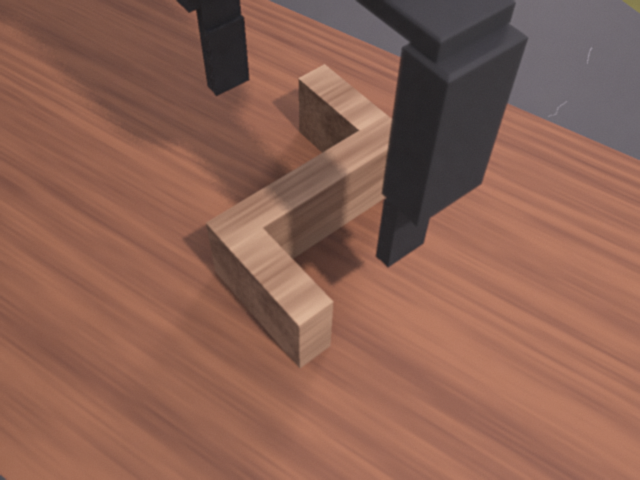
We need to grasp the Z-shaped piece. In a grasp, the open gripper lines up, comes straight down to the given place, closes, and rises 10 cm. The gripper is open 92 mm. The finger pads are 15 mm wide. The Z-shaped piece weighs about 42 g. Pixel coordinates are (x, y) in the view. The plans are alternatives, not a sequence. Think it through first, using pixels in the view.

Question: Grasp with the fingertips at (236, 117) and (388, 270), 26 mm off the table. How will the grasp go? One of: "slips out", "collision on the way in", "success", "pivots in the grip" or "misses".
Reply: Way in: clear.
The fingers overlap it by 5 mm from their tips.
Width at the pads: 13 mm
Once gripped, the pads press on it head-on.
Weight: about 42 g
Center of mass: (313, 202), 3 mm horizontally from the middle of where it's gripped
The pads can hold that.
Answer: success

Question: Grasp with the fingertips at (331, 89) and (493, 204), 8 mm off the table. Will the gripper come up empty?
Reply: Way in: clear.
Between the pads: nothing. They close 2 mm to the side of it.
Answer: Yes.

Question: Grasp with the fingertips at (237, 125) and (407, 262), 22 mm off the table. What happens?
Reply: Way in: clear.
The fingers overlap it by 9 mm from their tips.
Width at the pads: 14 mm
Once gripped, the pads press on it head-on.
Weight: about 42 g
Center of mass: (313, 202), 1 mm horizontally from the middle of where it's gripped
The pads can hold that.
Answer: It's held firmly, and lifts cleanly.

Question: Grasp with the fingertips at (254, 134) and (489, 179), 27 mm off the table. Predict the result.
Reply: Way in: clear.
The fingers overlap it by 4 mm from their tips.
Width at the pads: 28 mm
Once gripped, the pads press on it head-on.
Weight: about 42 g
Center of mass: (313, 202), 24 mm horizontally from the middle of where it's gripped
The pads can hold that.
Answer: It's held firmly, and lifts cleanly.

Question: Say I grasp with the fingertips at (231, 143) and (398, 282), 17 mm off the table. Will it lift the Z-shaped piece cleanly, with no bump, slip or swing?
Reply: Way in: clear.
The fingers overlap it by 15 mm from their tips.
Width at the pads: 14 mm
Once gripped, the pads press on it head-on.
Weight: about 42 g
Center of mass: (313, 202), 3 mm horizontally from the middle of where it's gripped
The pads can hold that.
Answer: Yes.
